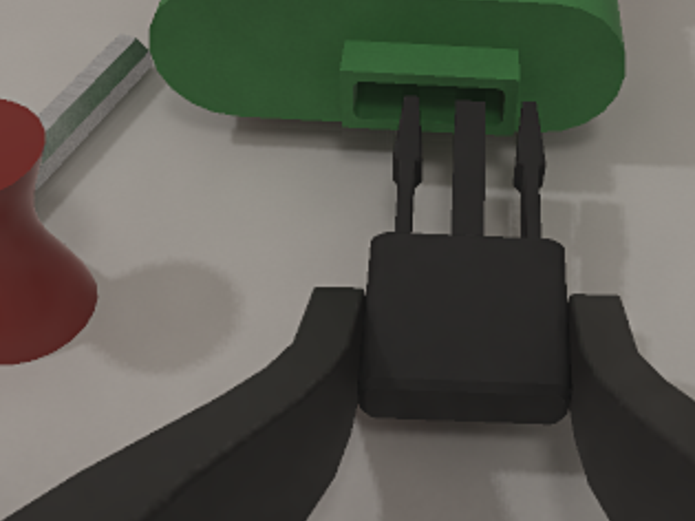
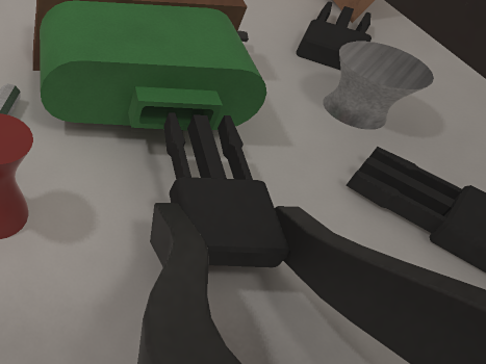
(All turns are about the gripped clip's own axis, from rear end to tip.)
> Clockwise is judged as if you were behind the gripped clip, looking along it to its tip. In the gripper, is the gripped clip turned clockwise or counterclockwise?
clockwise
